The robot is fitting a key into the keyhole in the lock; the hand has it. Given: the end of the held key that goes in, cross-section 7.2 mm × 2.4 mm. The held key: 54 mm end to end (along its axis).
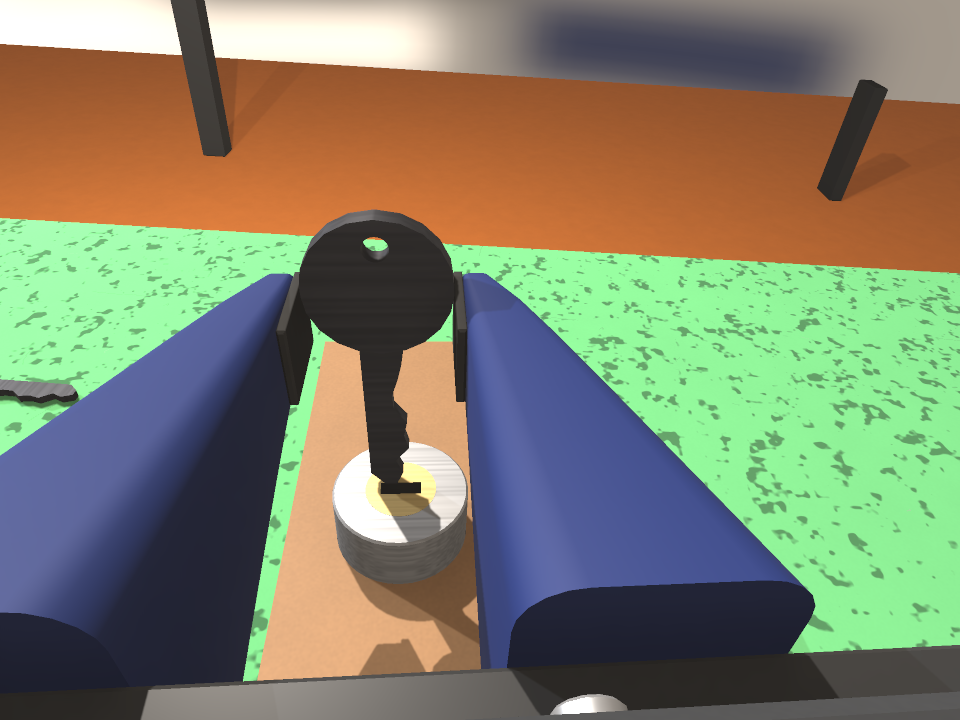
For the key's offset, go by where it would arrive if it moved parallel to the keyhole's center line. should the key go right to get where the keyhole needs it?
yes
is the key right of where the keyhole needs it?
no
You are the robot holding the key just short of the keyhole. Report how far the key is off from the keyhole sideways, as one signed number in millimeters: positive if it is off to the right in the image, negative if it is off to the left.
-1.7 mm
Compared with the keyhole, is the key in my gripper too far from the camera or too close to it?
It's too far from the camera.
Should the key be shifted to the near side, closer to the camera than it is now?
Yes
